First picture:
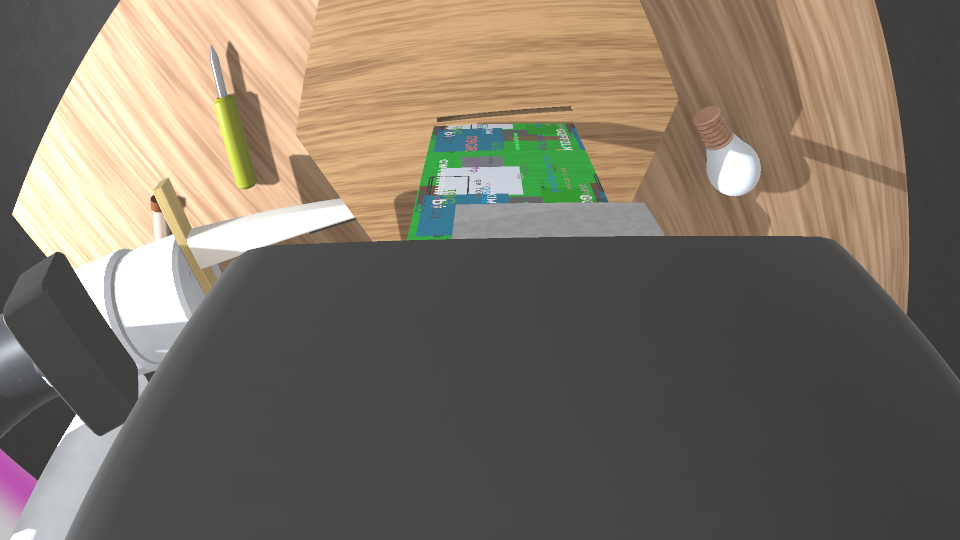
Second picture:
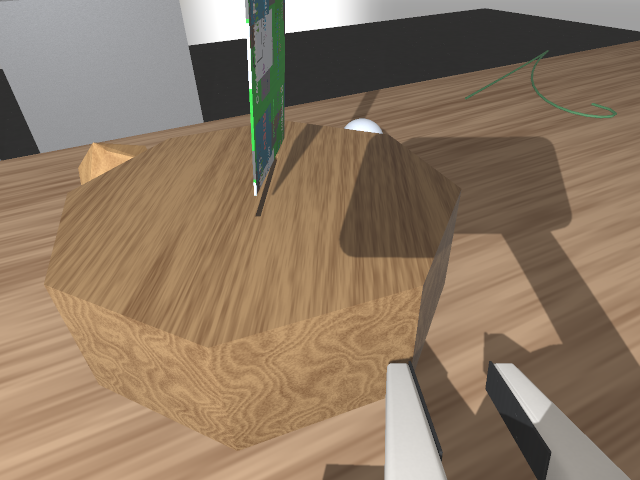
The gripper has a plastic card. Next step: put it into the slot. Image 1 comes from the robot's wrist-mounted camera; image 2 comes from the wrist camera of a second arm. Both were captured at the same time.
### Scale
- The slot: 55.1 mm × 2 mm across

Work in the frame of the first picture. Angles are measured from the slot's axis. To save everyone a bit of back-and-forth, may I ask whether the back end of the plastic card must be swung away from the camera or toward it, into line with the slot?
Toward

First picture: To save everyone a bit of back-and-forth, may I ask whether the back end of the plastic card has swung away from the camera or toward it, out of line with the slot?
Away

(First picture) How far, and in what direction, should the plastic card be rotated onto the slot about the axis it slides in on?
4 degrees counterclockwise

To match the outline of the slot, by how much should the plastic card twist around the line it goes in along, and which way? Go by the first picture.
Anticlockwise, 4°.

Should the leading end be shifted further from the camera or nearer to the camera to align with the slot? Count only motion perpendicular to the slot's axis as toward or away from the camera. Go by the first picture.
Nearer

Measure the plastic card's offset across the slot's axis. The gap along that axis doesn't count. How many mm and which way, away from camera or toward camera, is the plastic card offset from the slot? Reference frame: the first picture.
2.2 mm away from the camera.

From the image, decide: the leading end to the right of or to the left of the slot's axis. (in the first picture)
Left
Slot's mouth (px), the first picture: (505, 113)
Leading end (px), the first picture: (503, 124)
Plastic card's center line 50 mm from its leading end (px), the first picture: (510, 186)
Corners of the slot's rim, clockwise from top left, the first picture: (437, 117), (572, 106), (572, 110), (438, 122)
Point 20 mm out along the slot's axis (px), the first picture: (507, 127)
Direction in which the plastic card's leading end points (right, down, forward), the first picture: [0.00, -0.63, 0.78]
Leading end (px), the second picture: (271, 163)
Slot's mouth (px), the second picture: (268, 181)
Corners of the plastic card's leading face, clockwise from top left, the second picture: (282, 139), (284, 139), (257, 194), (255, 194)
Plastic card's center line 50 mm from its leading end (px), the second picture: (268, 28)
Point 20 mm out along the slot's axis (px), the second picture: (263, 136)
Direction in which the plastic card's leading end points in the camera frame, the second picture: [-0.05, 0.81, 0.59]
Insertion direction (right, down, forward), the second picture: [0.04, 0.81, 0.58]
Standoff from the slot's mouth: 8.8 mm
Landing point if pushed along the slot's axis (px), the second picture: (273, 182)
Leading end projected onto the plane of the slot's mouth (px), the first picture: (503, 118)

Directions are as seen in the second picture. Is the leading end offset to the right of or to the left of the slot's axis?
Right
